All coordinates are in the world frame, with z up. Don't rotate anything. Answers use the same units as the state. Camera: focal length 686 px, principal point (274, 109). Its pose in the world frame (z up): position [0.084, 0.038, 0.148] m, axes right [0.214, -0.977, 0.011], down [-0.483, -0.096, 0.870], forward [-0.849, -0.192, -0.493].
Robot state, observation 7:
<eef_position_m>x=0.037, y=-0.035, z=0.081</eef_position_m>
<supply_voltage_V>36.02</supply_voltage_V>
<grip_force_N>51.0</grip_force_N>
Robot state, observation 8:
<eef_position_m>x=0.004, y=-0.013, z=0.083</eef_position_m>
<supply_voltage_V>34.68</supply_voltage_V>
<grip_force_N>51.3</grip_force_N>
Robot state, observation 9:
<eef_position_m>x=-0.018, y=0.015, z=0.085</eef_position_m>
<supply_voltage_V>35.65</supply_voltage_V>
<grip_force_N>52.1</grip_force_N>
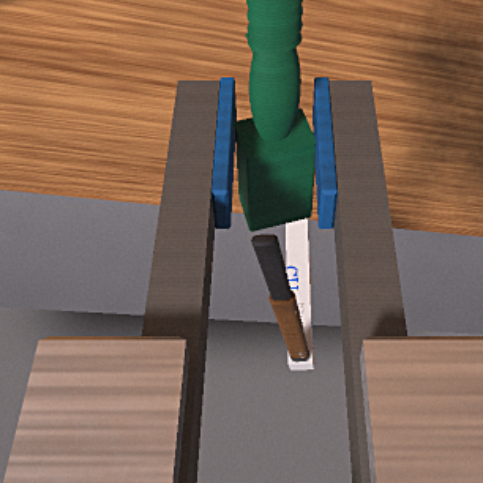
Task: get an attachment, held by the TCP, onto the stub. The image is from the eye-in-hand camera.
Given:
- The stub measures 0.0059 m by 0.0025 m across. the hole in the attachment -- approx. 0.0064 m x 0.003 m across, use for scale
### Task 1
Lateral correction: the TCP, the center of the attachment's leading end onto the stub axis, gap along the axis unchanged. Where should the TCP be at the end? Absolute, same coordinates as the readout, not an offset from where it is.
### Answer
x=-0.019, y=0.019, z=0.085
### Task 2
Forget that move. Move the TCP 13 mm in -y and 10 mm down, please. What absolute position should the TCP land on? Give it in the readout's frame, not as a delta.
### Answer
x=-0.018, y=0.002, z=0.075
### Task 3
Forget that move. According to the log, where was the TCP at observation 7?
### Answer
x=0.037, y=-0.035, z=0.081
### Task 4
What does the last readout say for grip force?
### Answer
52.1 N
